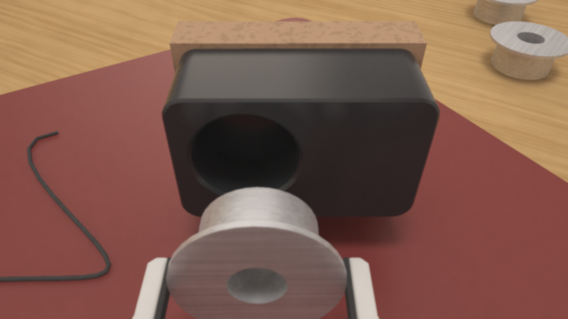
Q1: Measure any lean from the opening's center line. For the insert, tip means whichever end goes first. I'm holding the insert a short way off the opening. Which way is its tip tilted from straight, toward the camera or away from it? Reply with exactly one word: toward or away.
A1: away
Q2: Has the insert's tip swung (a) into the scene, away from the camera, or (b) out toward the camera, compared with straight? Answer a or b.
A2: a
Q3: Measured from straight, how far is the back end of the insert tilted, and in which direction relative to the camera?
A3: 2°, toward the camera
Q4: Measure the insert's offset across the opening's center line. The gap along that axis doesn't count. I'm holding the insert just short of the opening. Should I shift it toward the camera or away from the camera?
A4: I should shift it toward the camera.
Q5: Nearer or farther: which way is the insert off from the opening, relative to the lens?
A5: Farther
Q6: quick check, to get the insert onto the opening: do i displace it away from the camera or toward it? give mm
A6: toward the camera, 7 mm
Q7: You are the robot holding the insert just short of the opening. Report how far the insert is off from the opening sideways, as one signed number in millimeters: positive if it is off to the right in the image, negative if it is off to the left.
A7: +6 mm
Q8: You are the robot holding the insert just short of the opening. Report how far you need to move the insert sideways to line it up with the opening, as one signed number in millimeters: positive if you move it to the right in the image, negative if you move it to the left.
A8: -6 mm
